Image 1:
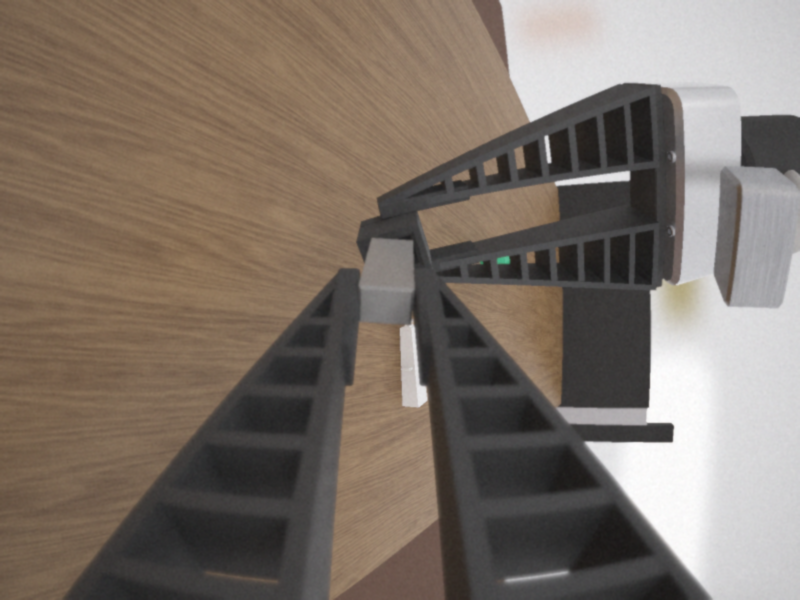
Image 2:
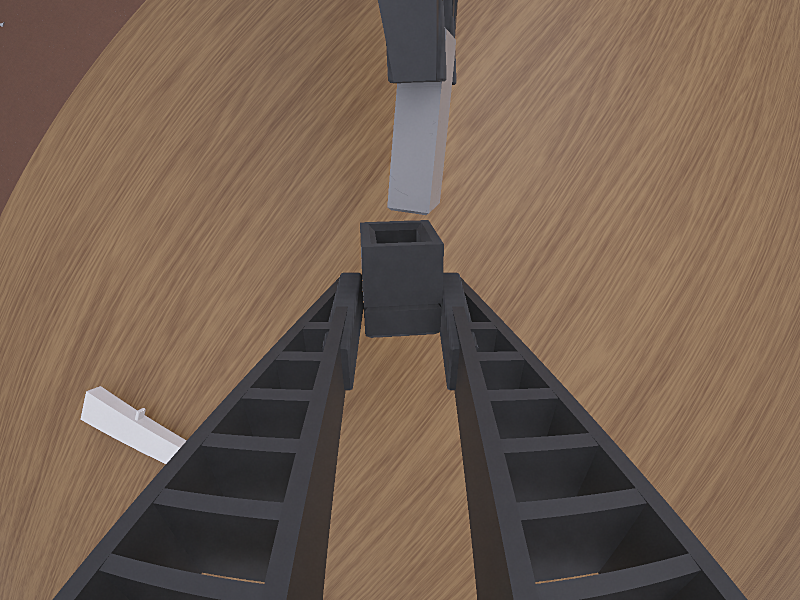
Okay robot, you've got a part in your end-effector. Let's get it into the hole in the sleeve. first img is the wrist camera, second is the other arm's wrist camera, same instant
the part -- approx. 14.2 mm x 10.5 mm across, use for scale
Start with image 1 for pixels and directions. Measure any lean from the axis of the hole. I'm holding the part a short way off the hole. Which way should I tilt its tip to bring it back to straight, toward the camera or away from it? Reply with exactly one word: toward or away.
toward
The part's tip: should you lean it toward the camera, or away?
toward
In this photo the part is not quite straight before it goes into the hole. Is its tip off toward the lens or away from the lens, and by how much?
Away from the lens, 5°
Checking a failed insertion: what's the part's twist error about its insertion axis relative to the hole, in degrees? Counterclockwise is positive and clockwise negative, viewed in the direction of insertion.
-21°
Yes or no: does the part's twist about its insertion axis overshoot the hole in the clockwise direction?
Yes
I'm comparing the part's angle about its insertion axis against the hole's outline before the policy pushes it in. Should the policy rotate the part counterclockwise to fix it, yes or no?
Yes.
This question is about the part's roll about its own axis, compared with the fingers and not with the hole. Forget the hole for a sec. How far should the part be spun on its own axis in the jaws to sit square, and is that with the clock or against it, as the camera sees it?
3 degrees against the clock
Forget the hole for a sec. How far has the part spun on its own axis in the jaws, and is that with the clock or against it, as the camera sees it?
3 degrees with the clock
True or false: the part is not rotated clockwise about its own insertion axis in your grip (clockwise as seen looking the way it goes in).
False
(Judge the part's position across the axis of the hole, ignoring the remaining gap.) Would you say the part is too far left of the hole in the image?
Yes
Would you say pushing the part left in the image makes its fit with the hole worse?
Yes
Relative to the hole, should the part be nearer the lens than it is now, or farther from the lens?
Farther
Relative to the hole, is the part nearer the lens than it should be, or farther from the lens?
Nearer
